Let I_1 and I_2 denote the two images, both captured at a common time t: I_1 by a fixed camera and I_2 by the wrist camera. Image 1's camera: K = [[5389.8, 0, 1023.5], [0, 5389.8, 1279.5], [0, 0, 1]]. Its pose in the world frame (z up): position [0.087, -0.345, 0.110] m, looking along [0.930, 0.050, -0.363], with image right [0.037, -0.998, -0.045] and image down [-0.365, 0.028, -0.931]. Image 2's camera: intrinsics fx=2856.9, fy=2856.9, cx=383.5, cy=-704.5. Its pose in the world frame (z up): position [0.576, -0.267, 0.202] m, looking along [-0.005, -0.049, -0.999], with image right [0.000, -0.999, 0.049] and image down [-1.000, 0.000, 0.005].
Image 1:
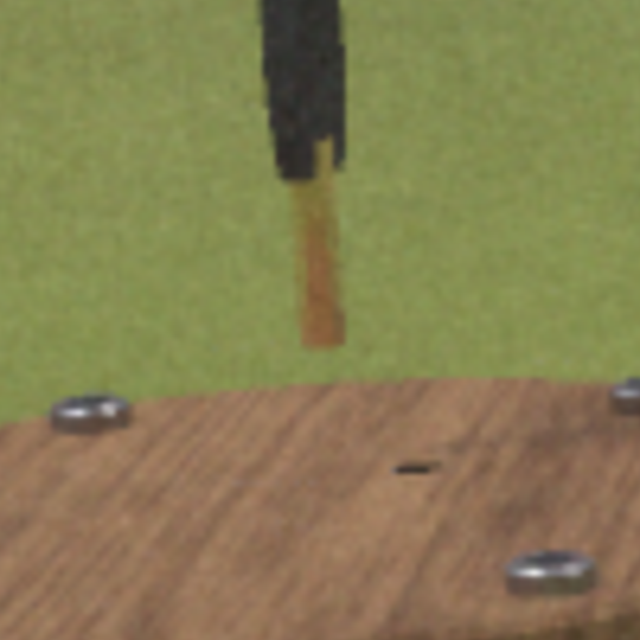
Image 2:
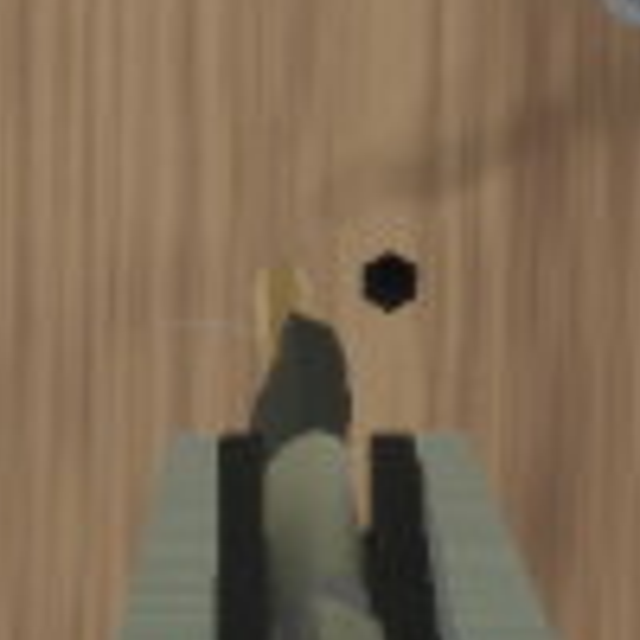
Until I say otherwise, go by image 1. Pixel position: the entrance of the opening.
(416, 468)
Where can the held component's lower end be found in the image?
(323, 345)
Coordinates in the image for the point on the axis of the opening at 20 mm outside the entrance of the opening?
(394, 218)
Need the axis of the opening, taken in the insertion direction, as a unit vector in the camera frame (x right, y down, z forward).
[0.04, 0.93, 0.36]
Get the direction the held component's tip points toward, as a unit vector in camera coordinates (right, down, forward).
[0.02, 0.94, 0.35]
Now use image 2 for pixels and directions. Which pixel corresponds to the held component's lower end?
(282, 285)
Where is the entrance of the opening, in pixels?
(389, 281)
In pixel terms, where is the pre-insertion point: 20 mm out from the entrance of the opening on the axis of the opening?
(407, 401)
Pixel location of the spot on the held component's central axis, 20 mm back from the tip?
(295, 407)
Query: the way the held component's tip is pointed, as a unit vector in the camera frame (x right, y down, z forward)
[-0.07, 0.01, 1.00]
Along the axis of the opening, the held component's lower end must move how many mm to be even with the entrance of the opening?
9.5 mm
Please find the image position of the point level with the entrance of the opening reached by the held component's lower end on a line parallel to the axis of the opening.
(280, 233)
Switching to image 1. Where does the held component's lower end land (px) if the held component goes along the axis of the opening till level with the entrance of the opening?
(334, 462)
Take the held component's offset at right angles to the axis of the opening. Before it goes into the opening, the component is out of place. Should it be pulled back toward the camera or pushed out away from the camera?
Pulled back
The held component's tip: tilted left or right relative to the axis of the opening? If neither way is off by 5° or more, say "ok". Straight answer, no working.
ok
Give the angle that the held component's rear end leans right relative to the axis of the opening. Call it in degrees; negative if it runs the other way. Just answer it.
+1
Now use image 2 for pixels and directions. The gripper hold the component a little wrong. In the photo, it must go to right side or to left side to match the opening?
Right side
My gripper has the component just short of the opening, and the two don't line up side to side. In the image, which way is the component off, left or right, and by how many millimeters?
Left, 6.8 mm
